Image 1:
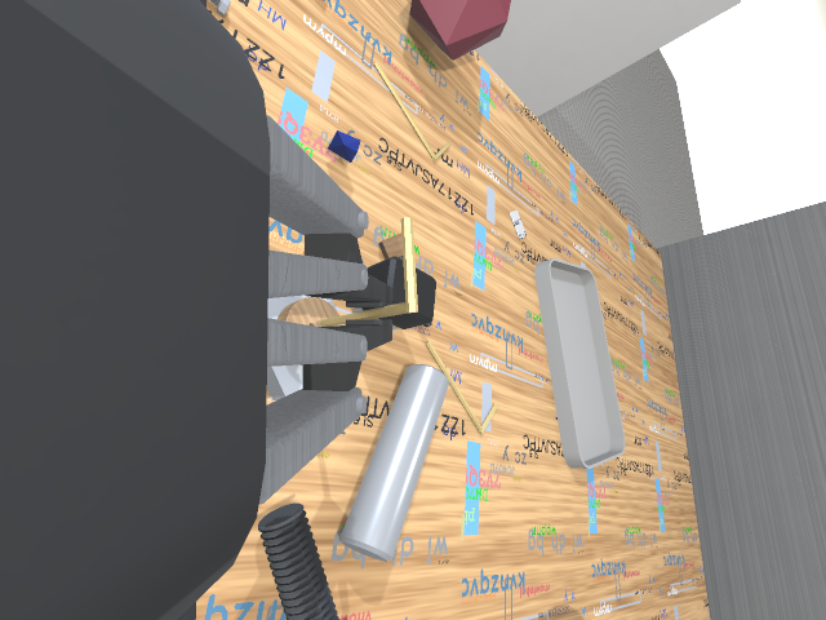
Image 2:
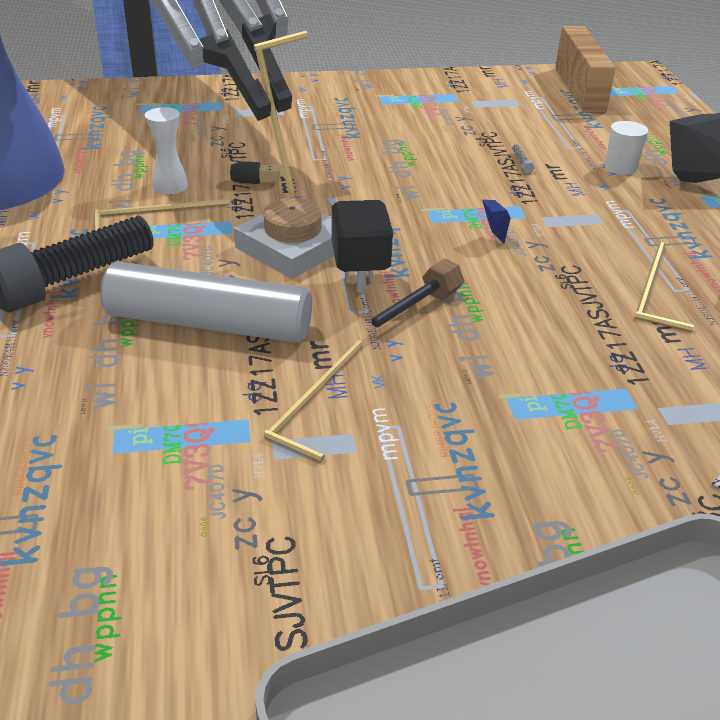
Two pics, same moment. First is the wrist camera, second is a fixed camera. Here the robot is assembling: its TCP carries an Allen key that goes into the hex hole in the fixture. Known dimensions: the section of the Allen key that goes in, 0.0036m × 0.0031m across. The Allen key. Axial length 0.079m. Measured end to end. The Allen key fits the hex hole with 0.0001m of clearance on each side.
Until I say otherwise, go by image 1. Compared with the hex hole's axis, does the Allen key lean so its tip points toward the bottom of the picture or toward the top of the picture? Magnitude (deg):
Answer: Up, 3 deg
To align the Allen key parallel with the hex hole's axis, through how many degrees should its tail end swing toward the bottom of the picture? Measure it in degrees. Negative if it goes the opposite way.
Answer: -3
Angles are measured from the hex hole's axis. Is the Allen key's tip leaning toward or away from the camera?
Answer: It's leaning away from the camera.
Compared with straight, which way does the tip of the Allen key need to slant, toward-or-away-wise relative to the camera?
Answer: Toward the camera
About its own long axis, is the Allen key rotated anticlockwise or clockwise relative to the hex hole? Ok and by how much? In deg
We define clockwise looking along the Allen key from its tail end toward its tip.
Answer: Hard to tell from this view: probably between 43 deg clockwise and 3 deg anticlockwise. A closer look or another angle would help.
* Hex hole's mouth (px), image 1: (312, 327)
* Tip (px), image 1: (323, 323)
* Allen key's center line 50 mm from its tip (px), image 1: (372, 314)
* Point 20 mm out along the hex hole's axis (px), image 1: (337, 319)
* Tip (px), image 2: (291, 192)
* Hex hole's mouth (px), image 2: (292, 207)
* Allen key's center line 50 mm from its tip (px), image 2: (270, 101)
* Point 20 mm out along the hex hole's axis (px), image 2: (291, 174)
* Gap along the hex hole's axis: 9.4 mm
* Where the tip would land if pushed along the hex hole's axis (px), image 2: (292, 207)
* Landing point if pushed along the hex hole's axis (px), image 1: (312, 327)
